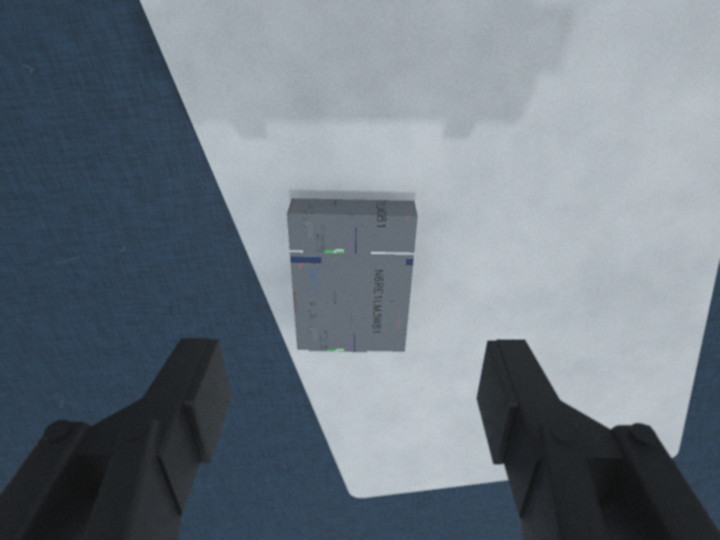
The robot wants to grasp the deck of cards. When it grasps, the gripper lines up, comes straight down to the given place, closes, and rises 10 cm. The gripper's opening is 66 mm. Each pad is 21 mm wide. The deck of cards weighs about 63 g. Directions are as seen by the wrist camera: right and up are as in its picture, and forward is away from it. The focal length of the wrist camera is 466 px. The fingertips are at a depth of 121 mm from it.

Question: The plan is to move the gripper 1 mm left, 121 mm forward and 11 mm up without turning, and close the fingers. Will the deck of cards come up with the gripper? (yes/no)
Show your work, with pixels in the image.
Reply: Open fingertips: [290, 298] and [417, 299]
Their height above the table: 9 mm
Way in: clear.
The fingers overlap it by 8 mm from their tips.
Width at the pads: 58 mm
Once gripped, the pads press on it head-on.
Weight: about 63 g
Center of mass: [352, 280], 11 mm horizontally from the middle of where it's gripped
The pads can hold that.
Answer: yes

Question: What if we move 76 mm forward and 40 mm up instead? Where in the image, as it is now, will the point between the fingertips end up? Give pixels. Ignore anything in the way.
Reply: [355, 235]

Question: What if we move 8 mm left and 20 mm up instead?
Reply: [323, 293]

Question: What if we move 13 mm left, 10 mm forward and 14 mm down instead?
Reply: [305, 413]

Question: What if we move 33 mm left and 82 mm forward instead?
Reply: [280, 328]
